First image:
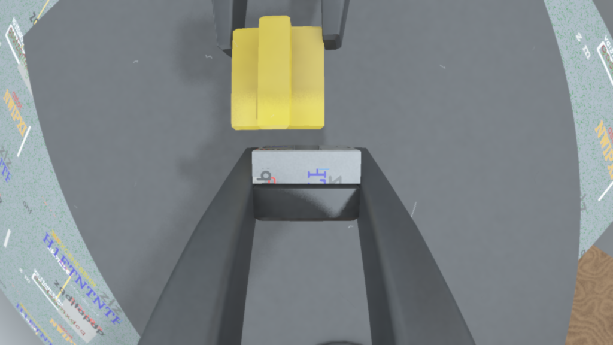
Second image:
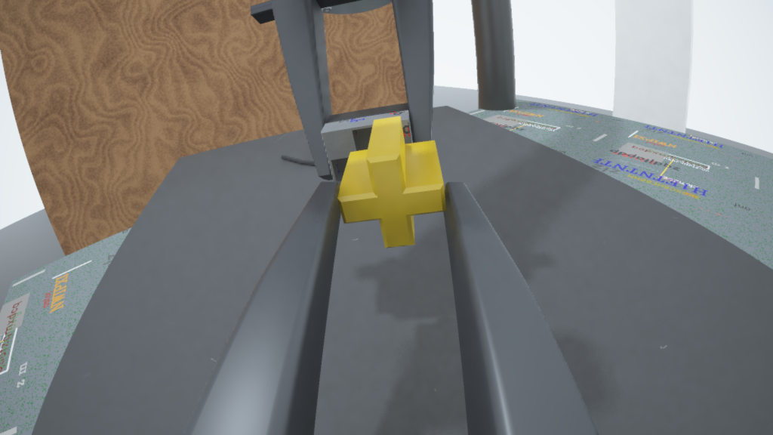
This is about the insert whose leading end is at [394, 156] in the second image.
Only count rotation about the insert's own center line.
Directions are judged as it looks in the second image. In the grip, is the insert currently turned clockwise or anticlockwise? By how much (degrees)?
anticlockwise, 9°
